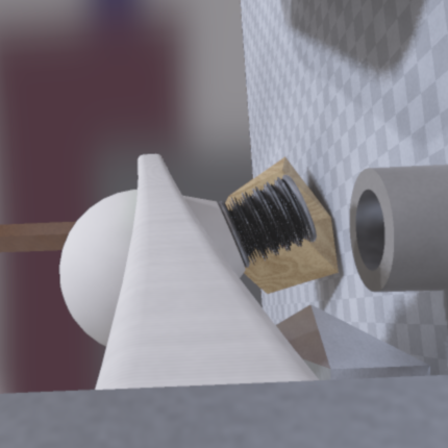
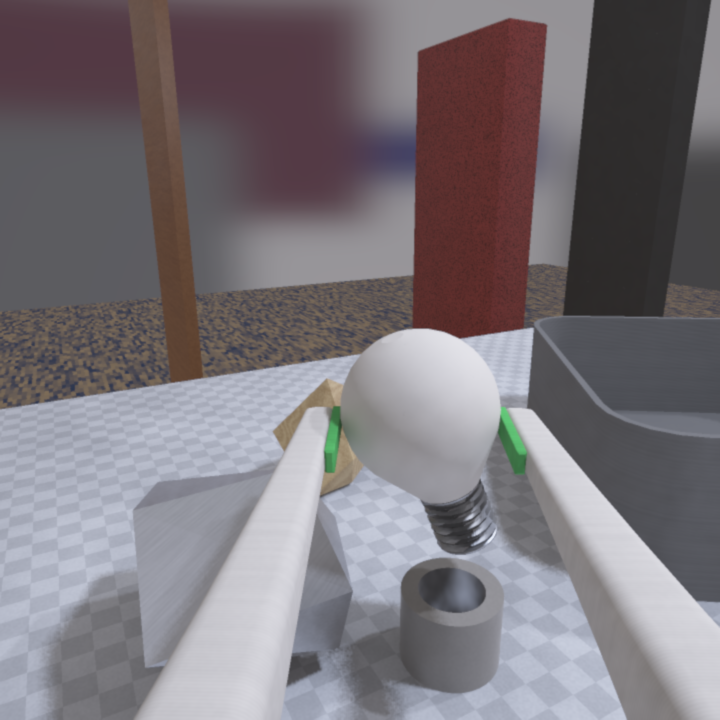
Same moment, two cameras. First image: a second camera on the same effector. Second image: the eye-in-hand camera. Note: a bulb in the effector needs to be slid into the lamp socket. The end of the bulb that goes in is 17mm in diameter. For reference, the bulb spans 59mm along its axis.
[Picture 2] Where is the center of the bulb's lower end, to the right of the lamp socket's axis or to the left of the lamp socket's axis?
Right
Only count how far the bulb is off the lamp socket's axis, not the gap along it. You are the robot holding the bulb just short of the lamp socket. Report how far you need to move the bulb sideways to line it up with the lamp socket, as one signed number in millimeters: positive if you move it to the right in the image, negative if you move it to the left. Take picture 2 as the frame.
-3 mm
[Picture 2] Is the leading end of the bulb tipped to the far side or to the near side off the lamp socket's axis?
Far side
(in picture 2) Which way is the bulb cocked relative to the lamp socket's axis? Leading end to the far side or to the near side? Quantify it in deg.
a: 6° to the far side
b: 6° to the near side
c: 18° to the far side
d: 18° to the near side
a
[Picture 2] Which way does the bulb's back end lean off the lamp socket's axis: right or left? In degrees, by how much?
Left, 20°
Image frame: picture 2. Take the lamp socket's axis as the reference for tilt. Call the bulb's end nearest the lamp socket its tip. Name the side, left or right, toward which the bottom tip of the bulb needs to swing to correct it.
left
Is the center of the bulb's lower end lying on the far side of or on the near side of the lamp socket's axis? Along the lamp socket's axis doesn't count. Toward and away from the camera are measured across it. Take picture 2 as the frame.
Far side
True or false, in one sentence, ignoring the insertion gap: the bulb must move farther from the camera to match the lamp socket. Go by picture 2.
False, it must not move farther from the camera.
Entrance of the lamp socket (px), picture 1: [369, 229]
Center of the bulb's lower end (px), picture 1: [301, 206]
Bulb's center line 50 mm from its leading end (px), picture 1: [100, 287]
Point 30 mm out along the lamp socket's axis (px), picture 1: [230, 235]
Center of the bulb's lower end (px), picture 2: [467, 534]
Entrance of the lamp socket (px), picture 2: [451, 589]
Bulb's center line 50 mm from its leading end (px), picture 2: [404, 369]
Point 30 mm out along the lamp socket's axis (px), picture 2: [456, 488]
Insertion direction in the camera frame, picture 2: [0.01, 0.95, 0.30]
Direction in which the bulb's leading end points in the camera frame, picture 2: [0.36, 0.88, 0.32]
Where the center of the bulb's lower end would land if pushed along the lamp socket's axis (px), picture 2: [465, 577]
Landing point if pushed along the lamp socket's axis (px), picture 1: [363, 204]
